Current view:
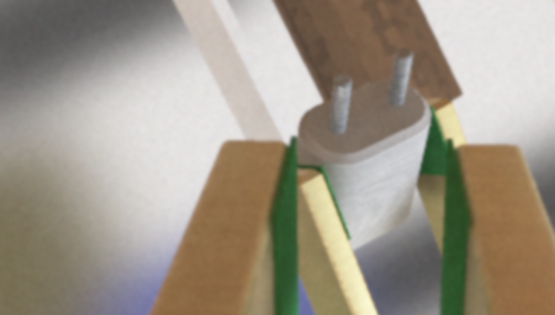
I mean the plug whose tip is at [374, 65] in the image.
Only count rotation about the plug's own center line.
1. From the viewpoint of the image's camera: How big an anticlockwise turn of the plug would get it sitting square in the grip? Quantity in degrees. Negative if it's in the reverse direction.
3
